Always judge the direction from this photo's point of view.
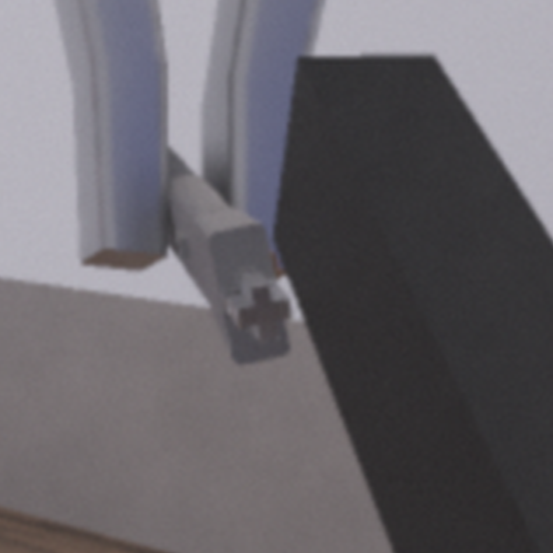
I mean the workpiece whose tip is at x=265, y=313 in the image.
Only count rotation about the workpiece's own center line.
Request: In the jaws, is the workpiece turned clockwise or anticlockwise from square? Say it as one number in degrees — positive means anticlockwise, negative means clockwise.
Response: +18
